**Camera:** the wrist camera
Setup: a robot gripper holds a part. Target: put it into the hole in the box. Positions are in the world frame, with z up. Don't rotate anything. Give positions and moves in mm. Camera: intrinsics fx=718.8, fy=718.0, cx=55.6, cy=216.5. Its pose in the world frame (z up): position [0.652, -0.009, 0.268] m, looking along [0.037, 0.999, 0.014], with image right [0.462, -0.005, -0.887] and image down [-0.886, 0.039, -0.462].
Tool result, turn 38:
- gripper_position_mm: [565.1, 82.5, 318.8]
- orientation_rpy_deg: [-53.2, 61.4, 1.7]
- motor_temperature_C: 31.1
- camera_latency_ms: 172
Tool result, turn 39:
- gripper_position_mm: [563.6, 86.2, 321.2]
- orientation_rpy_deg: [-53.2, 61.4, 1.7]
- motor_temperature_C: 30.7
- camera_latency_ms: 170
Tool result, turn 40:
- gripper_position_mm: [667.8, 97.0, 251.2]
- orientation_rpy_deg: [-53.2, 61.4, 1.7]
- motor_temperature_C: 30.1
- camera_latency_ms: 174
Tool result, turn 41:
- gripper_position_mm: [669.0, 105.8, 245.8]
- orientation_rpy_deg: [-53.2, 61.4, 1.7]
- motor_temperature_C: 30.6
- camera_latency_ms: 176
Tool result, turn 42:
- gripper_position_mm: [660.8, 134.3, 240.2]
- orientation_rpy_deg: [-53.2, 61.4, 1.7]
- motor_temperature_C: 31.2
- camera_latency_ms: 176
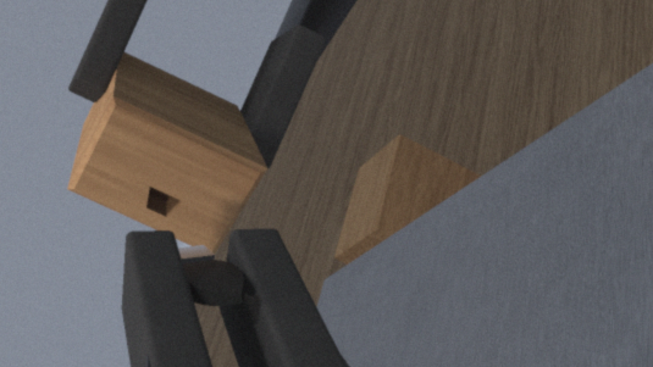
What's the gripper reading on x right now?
660.8
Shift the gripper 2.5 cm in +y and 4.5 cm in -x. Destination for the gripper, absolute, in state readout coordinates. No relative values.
[615.8, 159.3, 240.2]
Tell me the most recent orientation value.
[-53.2, 61.4, 1.7]
